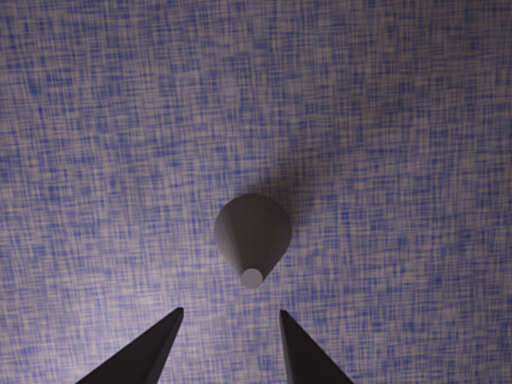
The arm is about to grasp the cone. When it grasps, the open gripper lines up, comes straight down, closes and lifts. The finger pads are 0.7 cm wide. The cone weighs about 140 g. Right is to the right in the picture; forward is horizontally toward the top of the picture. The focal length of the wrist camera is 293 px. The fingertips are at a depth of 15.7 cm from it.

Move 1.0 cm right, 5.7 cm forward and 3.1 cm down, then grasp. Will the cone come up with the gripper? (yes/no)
no
